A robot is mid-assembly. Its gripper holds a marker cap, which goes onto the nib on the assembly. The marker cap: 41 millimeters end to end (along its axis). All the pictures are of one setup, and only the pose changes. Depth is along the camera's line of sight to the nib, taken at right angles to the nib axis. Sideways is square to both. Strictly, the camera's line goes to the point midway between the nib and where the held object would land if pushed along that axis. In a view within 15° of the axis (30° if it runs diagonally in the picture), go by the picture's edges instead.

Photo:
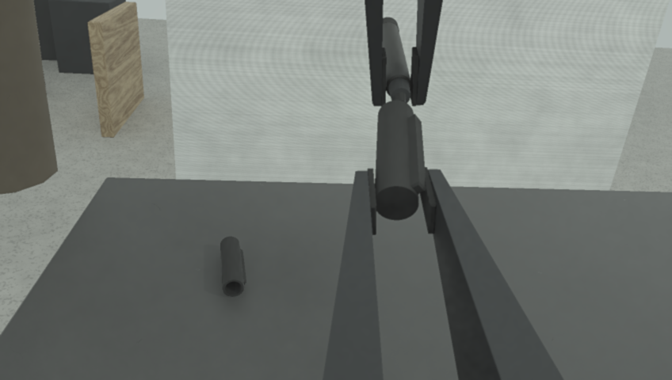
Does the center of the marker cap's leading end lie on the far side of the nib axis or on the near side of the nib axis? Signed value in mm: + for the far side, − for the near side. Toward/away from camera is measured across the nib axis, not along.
-1
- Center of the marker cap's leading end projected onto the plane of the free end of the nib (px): (393, 102)

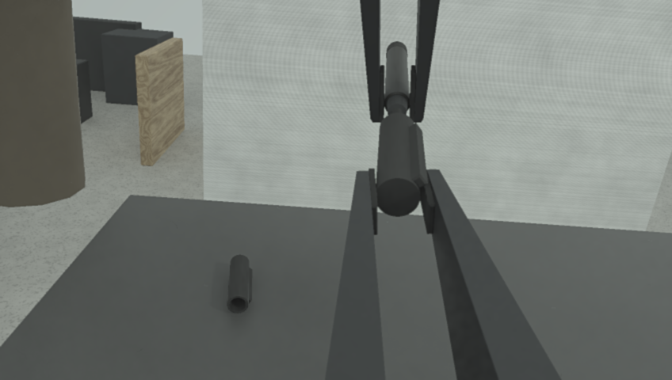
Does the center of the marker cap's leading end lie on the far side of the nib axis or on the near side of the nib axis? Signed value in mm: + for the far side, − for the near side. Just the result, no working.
0
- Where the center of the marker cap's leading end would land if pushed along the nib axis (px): (397, 117)

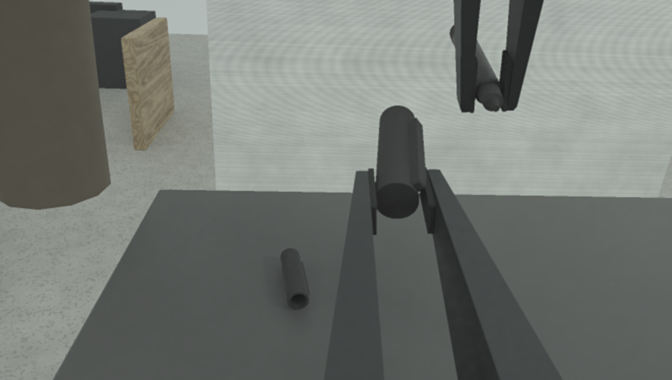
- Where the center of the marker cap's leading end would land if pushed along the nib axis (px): (396, 116)

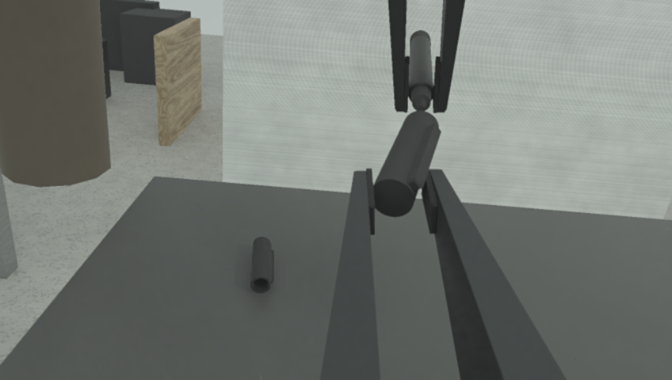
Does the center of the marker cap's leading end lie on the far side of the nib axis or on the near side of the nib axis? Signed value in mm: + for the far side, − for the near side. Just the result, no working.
-1
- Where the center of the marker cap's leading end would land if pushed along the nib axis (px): (420, 105)

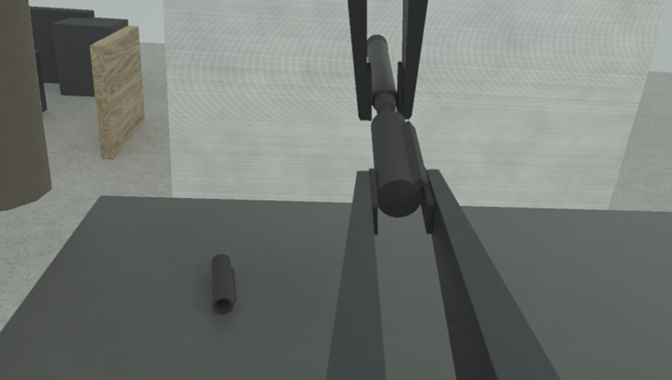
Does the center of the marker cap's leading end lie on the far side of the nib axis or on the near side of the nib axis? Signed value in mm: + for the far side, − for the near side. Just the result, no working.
0
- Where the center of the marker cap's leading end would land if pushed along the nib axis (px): (387, 116)

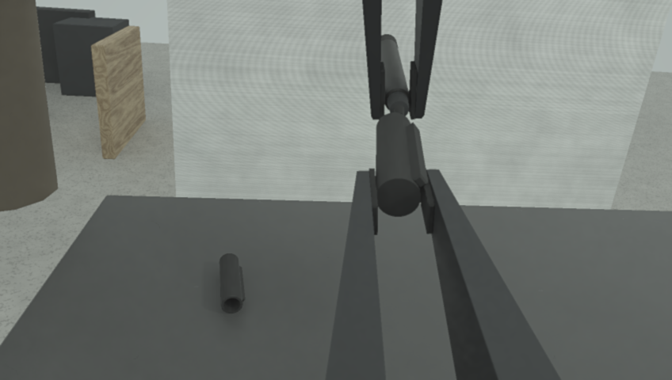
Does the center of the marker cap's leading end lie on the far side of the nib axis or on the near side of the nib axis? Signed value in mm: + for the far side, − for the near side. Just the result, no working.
0
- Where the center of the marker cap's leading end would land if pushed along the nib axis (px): (391, 118)

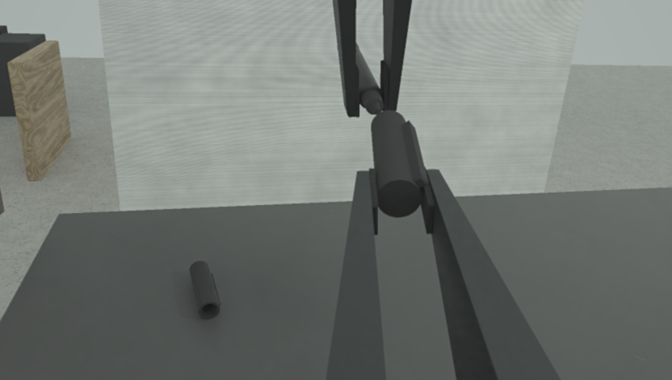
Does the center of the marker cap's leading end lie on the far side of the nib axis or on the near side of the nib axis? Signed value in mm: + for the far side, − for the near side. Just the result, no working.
-3
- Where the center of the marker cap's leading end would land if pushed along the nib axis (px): (377, 102)

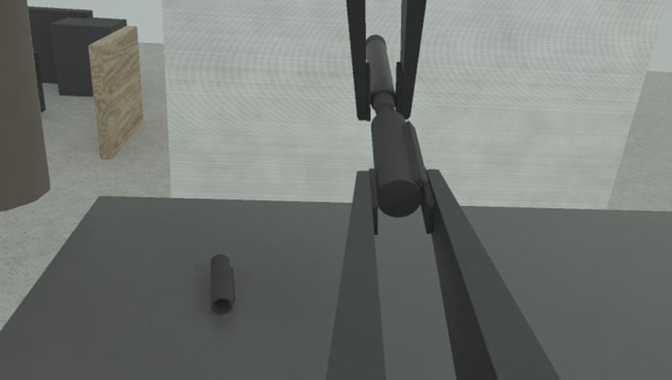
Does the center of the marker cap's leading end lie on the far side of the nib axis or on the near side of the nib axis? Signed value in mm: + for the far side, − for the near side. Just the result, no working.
0
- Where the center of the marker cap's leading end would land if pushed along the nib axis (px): (387, 116)
